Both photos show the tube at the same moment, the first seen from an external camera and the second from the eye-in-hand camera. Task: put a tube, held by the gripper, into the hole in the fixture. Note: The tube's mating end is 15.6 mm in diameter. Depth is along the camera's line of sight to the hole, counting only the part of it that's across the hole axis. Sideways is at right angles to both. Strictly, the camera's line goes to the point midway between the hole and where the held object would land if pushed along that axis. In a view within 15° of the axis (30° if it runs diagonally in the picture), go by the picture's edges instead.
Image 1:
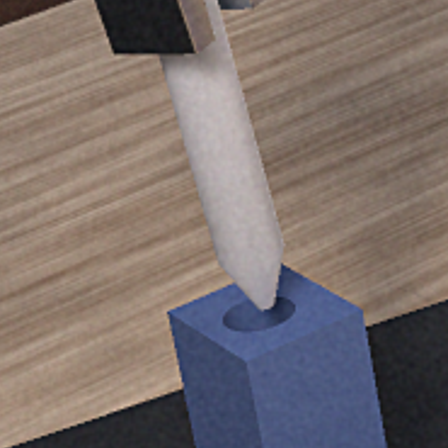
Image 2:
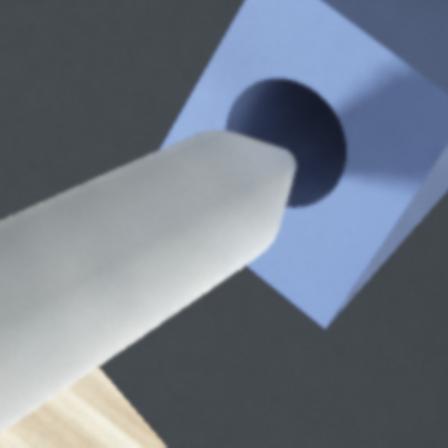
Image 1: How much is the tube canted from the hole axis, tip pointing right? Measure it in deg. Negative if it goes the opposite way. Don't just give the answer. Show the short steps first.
Tip at (265, 305)
50 mm back along its center line: (211, 112)
If it were straight, that would be at (228, 109)
The difference has a component of 16.8 px left
At about 4.51 px/mm, that's 16.8 / 4.51 = 3.7 mm
Its rear end leans asin(3.7 / 50) = 4° that way, so its tip points right
Answer: +4
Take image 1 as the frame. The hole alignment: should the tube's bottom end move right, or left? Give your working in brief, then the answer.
Tip at (265, 305), hole at (259, 313)
Gap along the axis ≈ 2.0 mm
Pushed straight in, it lands at (267, 313)
Its miss has a component of 8.3 px right
Scale that way ≈ 4.35 px/mm
Offset = 8.3 / 4.35 = 1.9 mm
Answer: Left
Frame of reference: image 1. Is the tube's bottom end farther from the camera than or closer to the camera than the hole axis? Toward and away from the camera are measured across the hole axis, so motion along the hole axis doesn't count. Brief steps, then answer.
Image 1: tip at (265, 305), hole at (259, 313)
Image 2: tip at (281, 163), hole at (284, 143)
Let g be the gap along the axis, d the offset away from image 1's camera, and s the offset to the right in image 1
s ≈ 1.9 mm
In image 1 it looks 1.5 mm out along the axis: 0.89 g + 0.45 d = 1.5
In image 2 it looks 1.8 mm out along the axis: 0.54 g - 0.84 d + 0.08 s = 1.8
Solving: g = 2.0 mm, d = -0.7 mm
Answer: Closer
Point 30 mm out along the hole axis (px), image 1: (236, 198)
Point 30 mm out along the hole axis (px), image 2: (153, 237)
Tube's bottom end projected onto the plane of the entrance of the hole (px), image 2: (288, 158)
